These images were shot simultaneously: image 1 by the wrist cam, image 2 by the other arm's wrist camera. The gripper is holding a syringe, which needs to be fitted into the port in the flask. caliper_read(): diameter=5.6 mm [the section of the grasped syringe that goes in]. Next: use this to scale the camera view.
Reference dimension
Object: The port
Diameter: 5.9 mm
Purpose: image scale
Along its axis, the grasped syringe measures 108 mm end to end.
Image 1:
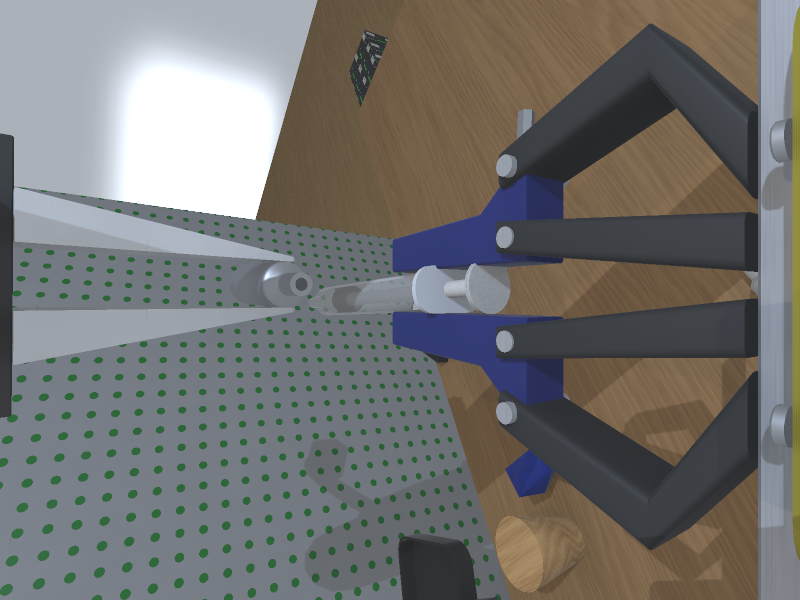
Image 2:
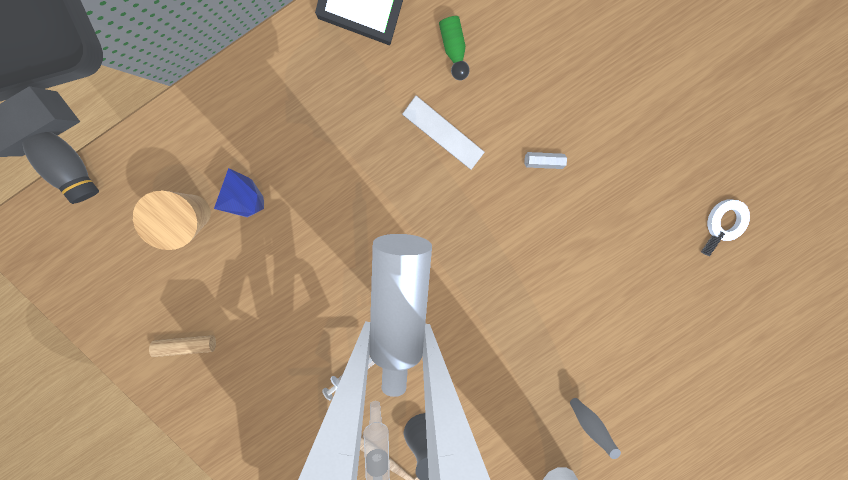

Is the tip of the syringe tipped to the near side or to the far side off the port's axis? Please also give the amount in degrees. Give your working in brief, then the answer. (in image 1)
If it were straight, the syringe would be seen about 26° from end-on
It's seen about 23° from end-on
Its tail end leans 26 - 23 = 3° to the near side, so its tip points to the far side
Answer: 3° to the far side
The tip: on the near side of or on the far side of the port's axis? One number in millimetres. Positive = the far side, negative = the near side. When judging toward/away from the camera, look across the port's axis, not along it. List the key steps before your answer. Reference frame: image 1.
Image 1: tip at [313, 302], port at [301, 284]
Image 2: tip at [375, 404], port at [393, 387]
Let g be the gap along the axis, d the offset away from image 1's camera, and s the offset downward in image 1
s ≈ 8.0 mm
In image 1 it looks 5.0 mm out along the axis: 0.42 g + 0.91 d - 0.04 s = 5.0
In image 2 it looks 7.1 mm out along the axis: 0.76 g - 0.65 d + 0.03 s = 7.1
Solving: g = 10.1 mm, d = 1.2 mm
Answer: 1.2
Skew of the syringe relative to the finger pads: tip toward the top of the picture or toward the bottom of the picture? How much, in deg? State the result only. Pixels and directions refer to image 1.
3° down
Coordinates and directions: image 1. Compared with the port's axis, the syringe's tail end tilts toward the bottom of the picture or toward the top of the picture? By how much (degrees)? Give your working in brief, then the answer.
Tip at [313, 302]
50 mm back along its center line: [370, 297]
If it were straight, that would be at [378, 307]
The difference has a component of 9.5 px toward the top of the picture
At about 2.89 px/mm, that's 9.5 / 2.89 = 3.3 mm
Its tail end leans asin(3.3 / 50) = 4° that way, so its tip points toward the bottom of the picture
Answer: 4° up
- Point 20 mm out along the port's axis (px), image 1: [322, 284]
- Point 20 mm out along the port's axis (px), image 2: [391, 423]
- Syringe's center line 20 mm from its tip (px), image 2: [376, 440]
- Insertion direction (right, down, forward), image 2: [0.07, -0.93, -0.35]
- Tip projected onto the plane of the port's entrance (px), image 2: [375, 385]
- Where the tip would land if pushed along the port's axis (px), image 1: [303, 302]
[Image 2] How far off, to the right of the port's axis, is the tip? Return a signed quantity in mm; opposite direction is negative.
-8.0
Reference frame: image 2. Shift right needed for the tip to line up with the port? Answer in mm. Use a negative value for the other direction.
8.0
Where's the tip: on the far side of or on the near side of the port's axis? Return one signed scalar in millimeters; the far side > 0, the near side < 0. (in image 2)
1.1
